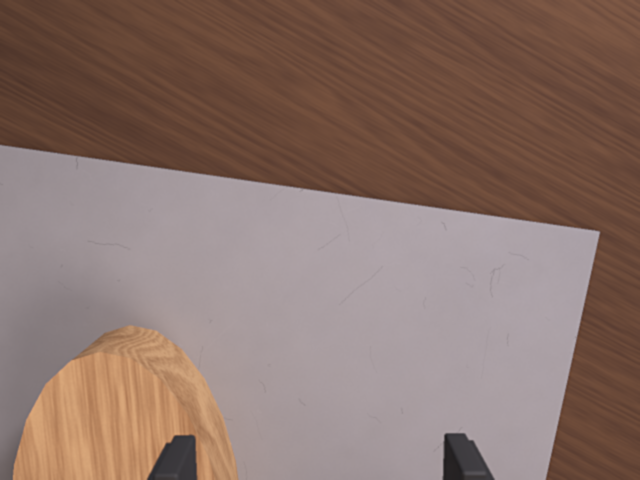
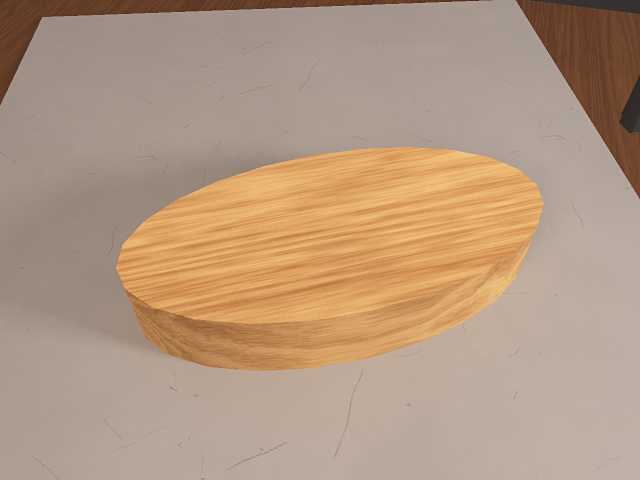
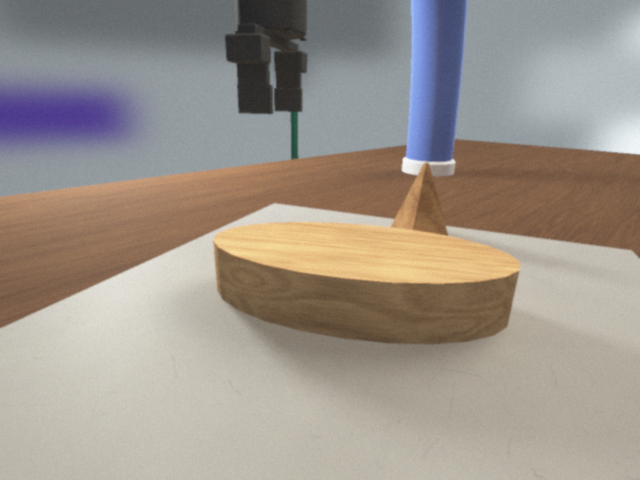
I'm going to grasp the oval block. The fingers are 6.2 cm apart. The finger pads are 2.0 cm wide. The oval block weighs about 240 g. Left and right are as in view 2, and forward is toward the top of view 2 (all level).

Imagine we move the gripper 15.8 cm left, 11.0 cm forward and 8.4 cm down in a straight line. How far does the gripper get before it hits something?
About 17.5 cm
